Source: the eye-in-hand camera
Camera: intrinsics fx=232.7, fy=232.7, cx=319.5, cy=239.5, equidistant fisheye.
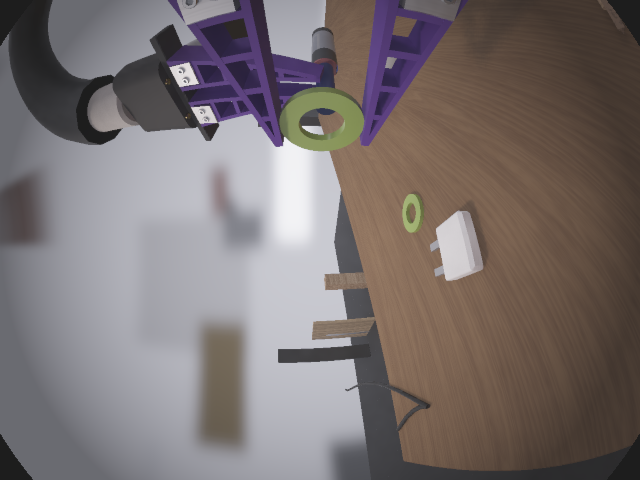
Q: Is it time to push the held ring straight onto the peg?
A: Yes. It's lined up and straight, so guide it straight on.
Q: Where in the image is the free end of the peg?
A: (326, 107)
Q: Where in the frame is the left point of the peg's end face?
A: (315, 108)
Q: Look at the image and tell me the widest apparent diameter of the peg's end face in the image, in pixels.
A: 21
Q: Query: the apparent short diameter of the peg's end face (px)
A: 15
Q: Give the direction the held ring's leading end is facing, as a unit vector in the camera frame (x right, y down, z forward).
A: [-0.01, -0.95, 0.31]
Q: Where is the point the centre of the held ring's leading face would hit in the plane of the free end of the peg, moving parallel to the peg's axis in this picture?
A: (321, 107)
